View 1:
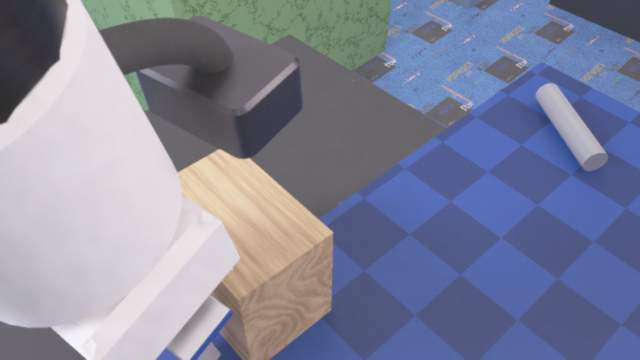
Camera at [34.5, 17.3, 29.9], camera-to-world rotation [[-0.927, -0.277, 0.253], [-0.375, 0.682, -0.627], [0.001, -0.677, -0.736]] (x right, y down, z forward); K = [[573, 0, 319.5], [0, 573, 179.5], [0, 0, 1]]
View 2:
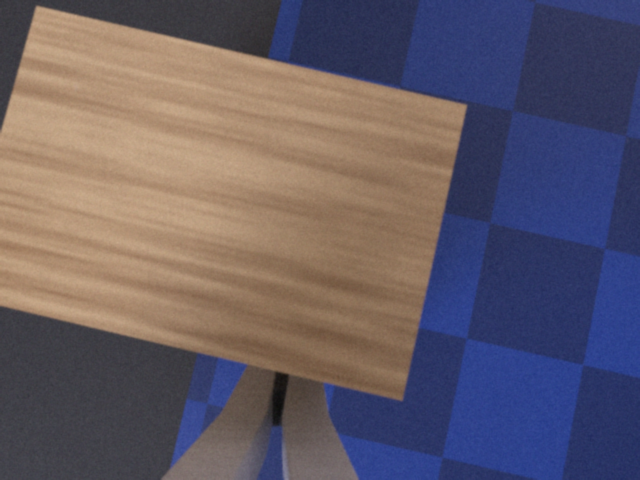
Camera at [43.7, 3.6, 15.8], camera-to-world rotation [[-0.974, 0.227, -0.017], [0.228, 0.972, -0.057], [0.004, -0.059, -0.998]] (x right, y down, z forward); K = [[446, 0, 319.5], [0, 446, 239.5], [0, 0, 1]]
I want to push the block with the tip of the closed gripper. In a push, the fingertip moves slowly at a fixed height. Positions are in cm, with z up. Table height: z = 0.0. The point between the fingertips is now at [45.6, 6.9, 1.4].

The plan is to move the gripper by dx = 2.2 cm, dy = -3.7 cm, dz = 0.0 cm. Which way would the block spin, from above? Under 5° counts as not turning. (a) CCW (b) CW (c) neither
b
